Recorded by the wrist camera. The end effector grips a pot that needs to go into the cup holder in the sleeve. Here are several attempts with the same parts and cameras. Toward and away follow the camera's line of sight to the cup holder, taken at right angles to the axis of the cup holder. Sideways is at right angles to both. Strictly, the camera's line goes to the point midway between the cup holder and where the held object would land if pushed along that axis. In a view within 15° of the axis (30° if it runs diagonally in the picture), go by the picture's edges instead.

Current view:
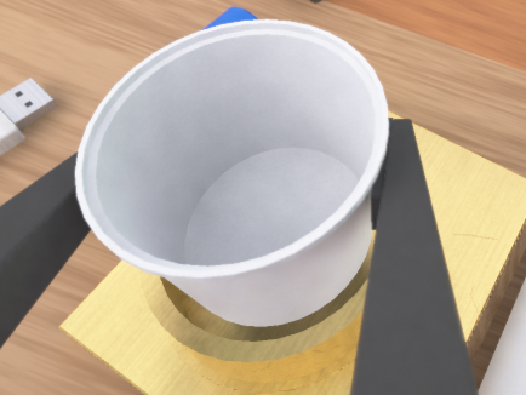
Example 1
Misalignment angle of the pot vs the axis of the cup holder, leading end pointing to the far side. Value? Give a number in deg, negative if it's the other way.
0
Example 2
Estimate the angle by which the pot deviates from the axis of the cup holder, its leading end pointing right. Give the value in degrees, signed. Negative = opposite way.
0
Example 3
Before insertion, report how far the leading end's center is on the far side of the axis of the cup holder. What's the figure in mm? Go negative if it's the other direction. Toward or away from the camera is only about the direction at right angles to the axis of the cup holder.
-3.8
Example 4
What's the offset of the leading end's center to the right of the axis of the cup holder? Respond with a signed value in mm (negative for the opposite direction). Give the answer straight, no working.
0.0
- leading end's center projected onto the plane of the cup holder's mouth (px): (282, 231)

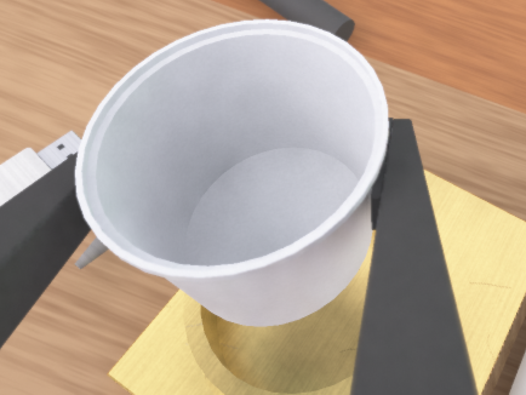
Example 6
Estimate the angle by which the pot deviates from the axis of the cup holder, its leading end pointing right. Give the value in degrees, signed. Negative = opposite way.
0
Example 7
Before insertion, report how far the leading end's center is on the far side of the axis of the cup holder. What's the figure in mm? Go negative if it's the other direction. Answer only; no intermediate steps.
4.1
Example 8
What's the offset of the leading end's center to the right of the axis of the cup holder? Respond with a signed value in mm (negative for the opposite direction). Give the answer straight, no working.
-2.5
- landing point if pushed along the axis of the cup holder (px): (295, 265)

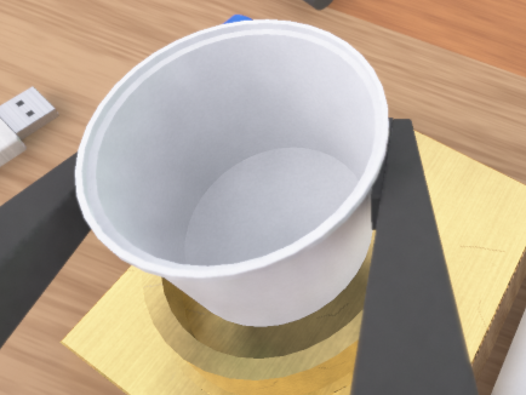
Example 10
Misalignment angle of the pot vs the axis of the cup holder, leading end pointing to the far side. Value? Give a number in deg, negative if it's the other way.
0
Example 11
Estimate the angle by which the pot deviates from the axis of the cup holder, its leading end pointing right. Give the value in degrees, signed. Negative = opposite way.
0
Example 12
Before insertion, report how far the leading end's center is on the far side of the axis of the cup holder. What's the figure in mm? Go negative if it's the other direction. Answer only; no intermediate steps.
0.0
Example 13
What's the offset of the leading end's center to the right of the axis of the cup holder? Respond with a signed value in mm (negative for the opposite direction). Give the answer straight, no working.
0.0
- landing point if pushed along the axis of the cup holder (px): (282, 232)

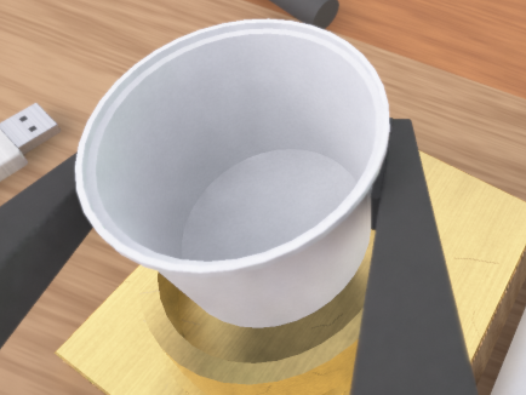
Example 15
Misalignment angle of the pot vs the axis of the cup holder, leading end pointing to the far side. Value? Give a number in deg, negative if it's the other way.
3
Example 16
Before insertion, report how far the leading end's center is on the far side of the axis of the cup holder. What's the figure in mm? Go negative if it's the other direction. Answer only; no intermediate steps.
-0.8
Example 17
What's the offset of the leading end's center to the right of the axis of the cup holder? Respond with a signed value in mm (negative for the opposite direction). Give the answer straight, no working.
0.7
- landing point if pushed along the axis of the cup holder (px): (282, 241)

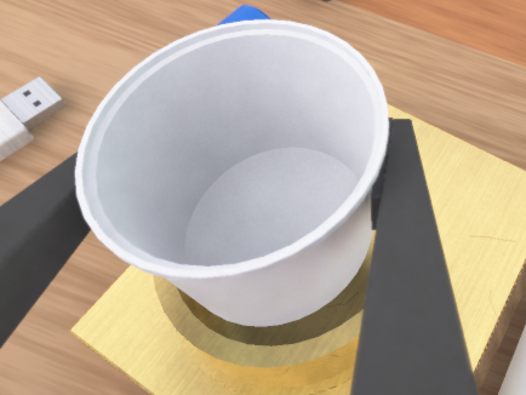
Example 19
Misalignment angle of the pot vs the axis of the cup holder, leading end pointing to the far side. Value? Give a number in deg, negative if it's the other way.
0
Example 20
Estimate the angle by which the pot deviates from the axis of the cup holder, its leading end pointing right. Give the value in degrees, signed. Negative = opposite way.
0
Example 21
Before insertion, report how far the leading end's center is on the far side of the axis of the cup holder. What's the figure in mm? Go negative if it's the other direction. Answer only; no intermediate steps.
-0.2
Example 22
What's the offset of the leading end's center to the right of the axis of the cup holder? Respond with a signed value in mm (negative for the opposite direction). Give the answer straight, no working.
-3.2
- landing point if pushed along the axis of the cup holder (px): (280, 226)

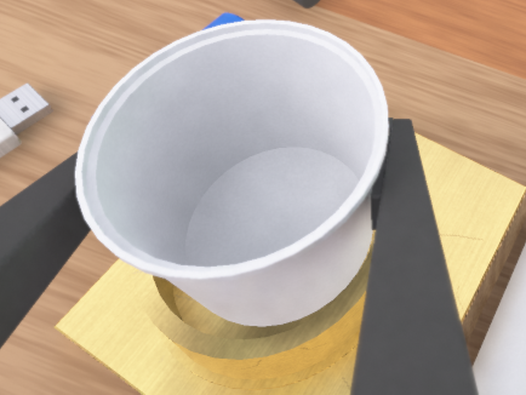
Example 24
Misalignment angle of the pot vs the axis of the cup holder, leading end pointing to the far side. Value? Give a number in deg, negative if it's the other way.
0
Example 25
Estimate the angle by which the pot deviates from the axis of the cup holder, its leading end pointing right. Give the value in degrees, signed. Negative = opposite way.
0
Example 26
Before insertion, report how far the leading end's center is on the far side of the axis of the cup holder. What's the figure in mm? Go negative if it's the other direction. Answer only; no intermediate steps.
-6.9
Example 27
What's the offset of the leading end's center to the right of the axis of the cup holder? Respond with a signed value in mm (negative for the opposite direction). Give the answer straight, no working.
2.3
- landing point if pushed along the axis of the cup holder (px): (285, 238)

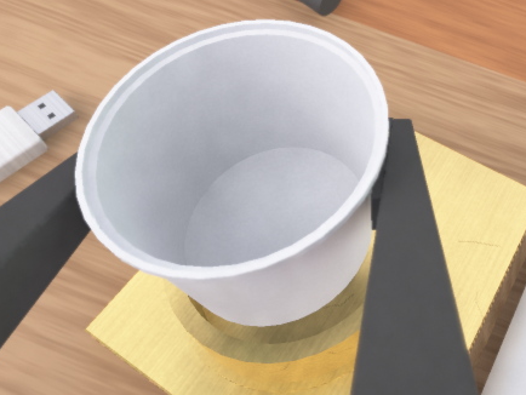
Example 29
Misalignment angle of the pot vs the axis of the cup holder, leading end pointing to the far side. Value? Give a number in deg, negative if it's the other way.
0
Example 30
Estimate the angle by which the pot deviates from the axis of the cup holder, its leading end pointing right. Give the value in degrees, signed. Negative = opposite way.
0
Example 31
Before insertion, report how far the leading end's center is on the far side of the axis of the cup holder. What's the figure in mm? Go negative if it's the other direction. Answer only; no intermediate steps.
-4.4
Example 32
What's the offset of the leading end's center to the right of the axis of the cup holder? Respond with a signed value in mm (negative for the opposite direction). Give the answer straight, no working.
-2.5
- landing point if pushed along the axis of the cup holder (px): (287, 246)

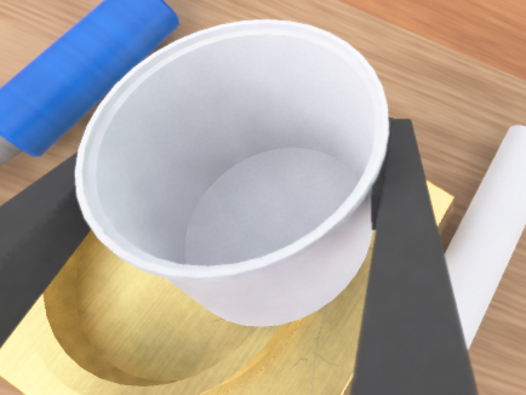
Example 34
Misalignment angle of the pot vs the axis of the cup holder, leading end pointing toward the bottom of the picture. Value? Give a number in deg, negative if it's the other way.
15
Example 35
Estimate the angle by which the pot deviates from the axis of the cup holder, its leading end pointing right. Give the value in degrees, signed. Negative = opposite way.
5
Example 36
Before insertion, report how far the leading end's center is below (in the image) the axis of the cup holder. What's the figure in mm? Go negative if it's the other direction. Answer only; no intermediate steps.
-5.5
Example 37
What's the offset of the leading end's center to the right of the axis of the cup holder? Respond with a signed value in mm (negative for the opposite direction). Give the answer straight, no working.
25.9
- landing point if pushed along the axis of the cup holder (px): (283, 231)
